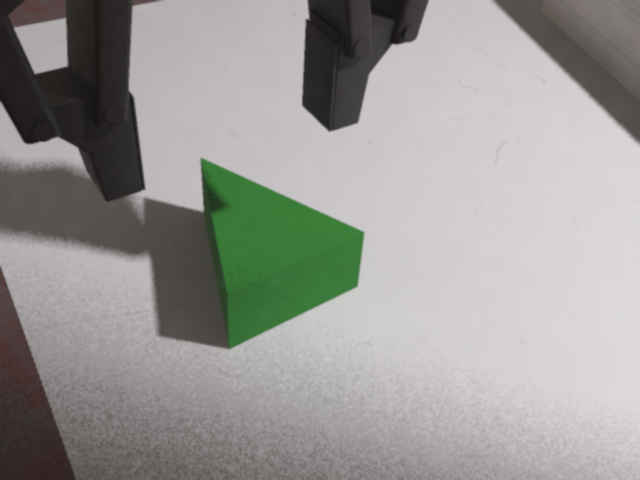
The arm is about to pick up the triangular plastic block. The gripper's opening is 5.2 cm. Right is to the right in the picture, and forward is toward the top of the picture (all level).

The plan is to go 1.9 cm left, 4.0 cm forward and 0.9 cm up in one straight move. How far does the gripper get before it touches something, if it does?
All the way
